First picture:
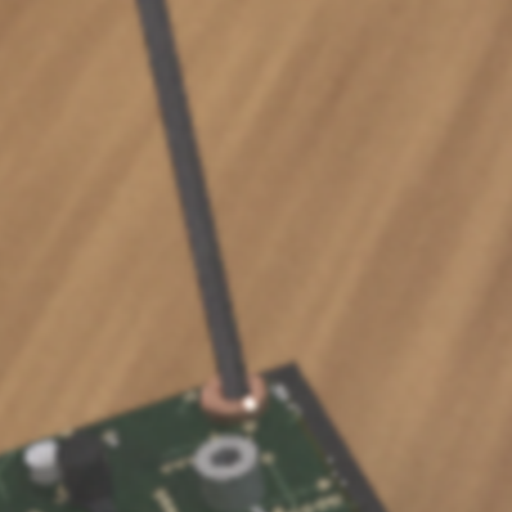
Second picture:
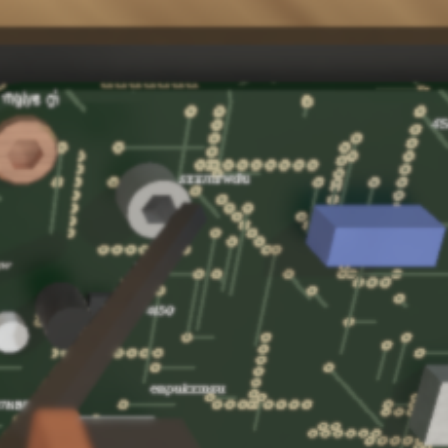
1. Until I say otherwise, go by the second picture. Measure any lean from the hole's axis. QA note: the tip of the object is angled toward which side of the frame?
Right

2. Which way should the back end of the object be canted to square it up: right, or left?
It should be canted right.

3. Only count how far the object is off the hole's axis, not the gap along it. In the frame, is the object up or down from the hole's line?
It's up from the line in the frame.

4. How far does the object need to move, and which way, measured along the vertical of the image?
2.3 mm toward the bottom

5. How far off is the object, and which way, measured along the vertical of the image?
2.3 mm toward the top

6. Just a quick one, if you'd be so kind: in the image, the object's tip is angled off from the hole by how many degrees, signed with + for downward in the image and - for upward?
+6°
